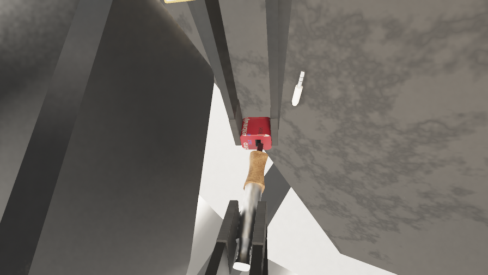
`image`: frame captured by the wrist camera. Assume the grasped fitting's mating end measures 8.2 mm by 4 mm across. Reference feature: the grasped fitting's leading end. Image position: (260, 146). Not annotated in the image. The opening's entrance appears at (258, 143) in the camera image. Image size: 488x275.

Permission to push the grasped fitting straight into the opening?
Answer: Not yet. Tilt the grasped fitting's tail end 4 degrees right and 4 degrees to the far side, pivoting on its tip. Turn it 14 degrees counterclockwise, as seen from its tail end. Move the grasped fitting 1.6 mm left and 1.8 mm to the near side. Then guide it straight in.
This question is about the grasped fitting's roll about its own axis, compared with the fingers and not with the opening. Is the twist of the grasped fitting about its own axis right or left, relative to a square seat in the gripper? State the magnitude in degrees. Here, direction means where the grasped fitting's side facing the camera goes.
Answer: Hard to tell from this view: somewhere between 15 degrees left and 20 degrees right. I'd look again from closer, or from another side.
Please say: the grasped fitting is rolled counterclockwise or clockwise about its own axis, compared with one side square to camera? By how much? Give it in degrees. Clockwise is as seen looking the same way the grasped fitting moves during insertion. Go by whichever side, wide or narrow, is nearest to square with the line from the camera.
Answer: Unclear from this view: probably between 25 degrees clockwise and 10 degrees counterclockwise. A closer look or another angle would help.
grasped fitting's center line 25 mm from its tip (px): (256, 173)
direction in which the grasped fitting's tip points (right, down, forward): [0.16, -0.71, 0.69]
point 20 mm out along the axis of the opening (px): (256, 164)
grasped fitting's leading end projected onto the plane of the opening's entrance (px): (260, 144)
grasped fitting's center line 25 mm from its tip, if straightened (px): (258, 174)
